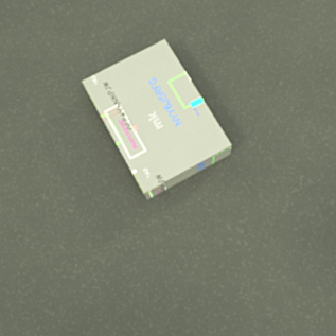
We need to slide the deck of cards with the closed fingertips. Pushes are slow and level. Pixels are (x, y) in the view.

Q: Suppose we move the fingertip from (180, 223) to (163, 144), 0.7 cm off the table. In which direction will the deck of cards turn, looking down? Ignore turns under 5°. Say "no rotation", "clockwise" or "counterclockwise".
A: no rotation
